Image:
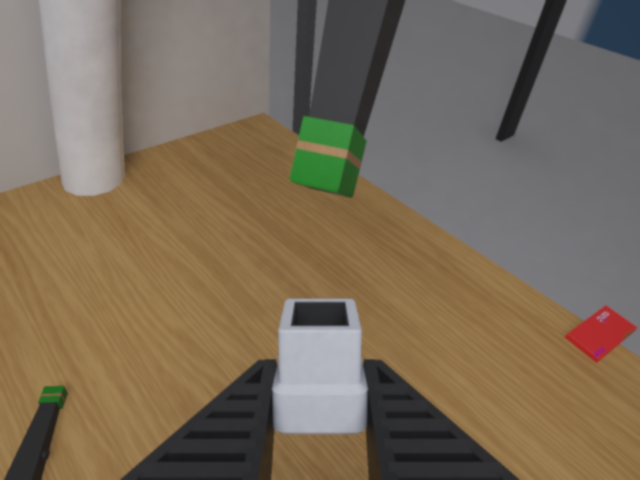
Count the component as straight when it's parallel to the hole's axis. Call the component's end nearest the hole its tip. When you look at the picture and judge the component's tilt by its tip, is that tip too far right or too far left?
The tip is too far left.
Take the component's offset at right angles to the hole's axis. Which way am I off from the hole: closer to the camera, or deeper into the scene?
Deeper into the scene.
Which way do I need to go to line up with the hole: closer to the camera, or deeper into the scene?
Closer to the camera.
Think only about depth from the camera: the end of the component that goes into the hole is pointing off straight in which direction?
Toward the camera
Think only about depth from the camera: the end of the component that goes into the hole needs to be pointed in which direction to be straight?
Away from the camera
